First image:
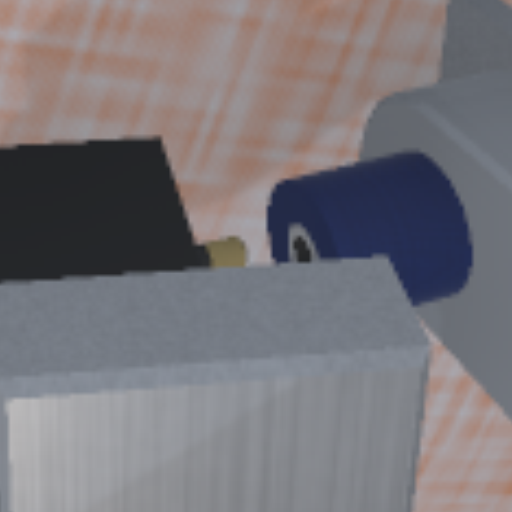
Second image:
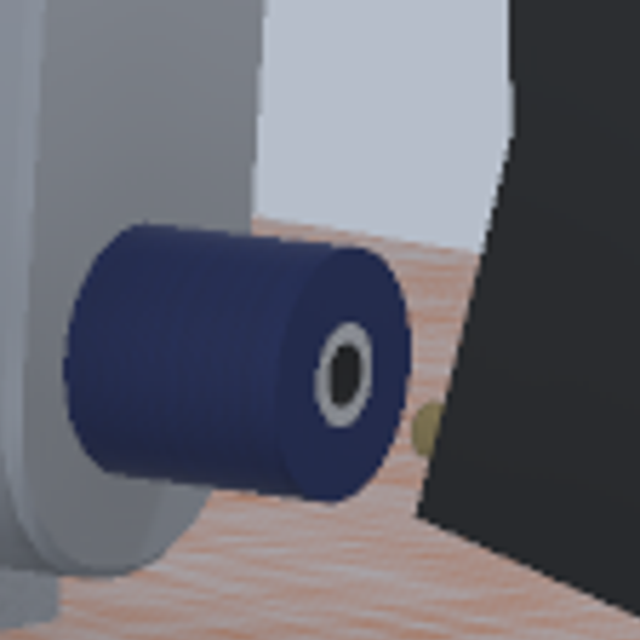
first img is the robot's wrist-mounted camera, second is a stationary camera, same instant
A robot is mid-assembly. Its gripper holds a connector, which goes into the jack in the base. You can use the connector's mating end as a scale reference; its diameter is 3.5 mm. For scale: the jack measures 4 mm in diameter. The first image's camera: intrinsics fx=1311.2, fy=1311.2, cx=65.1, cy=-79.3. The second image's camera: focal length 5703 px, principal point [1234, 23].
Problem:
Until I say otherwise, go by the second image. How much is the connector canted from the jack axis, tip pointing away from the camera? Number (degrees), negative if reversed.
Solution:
-1
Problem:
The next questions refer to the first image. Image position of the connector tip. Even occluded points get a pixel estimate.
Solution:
[243, 251]
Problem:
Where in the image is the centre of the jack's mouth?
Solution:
[303, 254]
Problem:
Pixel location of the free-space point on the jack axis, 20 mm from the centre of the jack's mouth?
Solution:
[124, 301]
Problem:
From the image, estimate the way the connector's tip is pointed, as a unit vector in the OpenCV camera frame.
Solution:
[0.95, -0.15, 0.27]
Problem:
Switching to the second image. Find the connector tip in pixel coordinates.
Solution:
[420, 428]
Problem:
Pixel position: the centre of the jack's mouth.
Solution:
[344, 374]
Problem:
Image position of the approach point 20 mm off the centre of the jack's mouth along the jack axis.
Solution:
[633, 409]
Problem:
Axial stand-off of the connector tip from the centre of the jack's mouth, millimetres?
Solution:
5.6 mm
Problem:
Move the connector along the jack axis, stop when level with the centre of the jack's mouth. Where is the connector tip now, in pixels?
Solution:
[341, 418]
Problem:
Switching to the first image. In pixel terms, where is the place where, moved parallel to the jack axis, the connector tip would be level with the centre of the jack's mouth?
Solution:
[290, 239]
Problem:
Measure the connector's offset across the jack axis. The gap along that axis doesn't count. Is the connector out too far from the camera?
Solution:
Yes
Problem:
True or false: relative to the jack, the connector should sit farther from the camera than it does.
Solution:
False
